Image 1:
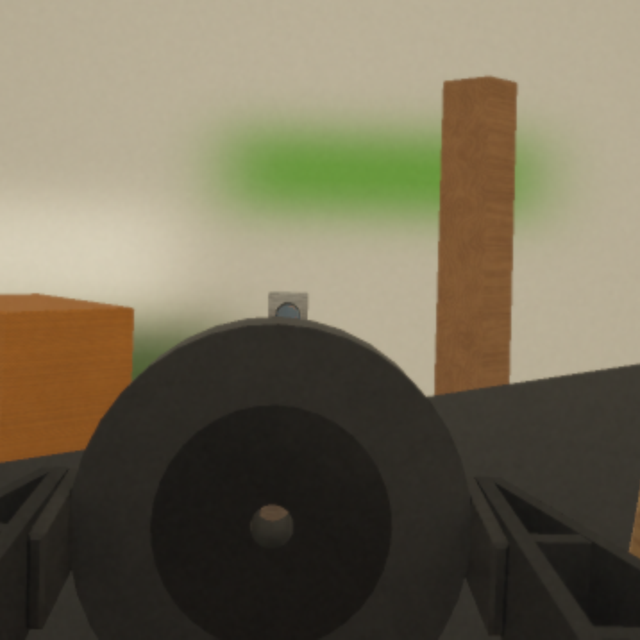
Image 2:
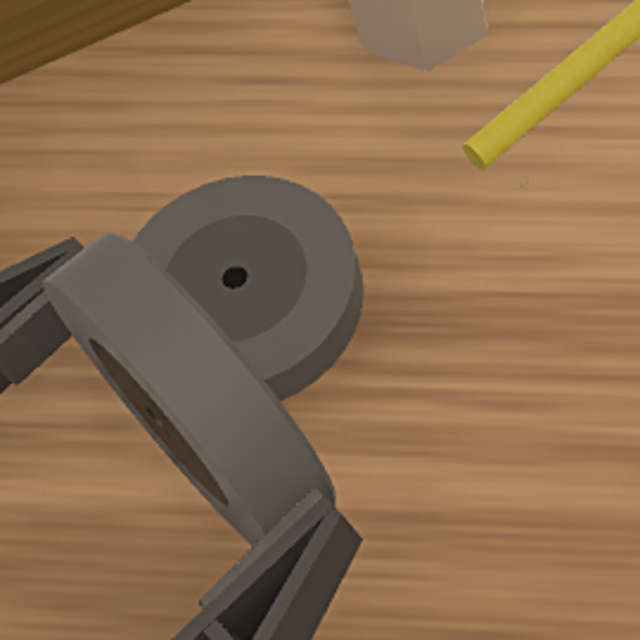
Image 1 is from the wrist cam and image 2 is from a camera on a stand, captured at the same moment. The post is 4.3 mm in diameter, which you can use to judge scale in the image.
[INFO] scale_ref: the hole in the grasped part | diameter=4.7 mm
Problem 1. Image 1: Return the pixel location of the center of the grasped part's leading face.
(272, 500)

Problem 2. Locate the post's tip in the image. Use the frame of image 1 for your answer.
(293, 401)

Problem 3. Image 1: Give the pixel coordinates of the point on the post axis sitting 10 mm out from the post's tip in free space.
(293, 413)

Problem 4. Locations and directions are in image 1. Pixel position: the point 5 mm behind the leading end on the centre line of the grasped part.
(272, 513)

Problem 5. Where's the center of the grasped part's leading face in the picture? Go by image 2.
(221, 368)

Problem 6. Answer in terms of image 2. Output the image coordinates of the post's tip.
(473, 157)

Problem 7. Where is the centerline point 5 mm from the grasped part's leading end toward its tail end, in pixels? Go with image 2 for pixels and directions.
(190, 395)

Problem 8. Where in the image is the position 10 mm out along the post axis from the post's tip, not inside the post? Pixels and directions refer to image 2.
(416, 205)

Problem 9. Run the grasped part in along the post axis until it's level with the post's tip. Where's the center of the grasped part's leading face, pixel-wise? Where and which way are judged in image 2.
(463, 164)

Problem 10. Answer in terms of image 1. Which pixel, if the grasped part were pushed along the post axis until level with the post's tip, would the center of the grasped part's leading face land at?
(275, 428)

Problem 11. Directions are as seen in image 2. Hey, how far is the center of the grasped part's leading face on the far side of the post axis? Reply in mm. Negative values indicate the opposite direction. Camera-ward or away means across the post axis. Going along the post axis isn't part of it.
+5

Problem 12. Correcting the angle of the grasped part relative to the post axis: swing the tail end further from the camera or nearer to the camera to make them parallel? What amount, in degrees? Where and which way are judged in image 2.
0°

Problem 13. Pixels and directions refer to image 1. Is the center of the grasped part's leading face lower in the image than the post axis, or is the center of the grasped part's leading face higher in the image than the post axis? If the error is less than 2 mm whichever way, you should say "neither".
Lower

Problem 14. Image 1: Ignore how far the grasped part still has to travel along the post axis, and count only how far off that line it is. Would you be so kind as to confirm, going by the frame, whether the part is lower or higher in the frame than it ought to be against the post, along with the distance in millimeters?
Lower, 4 mm
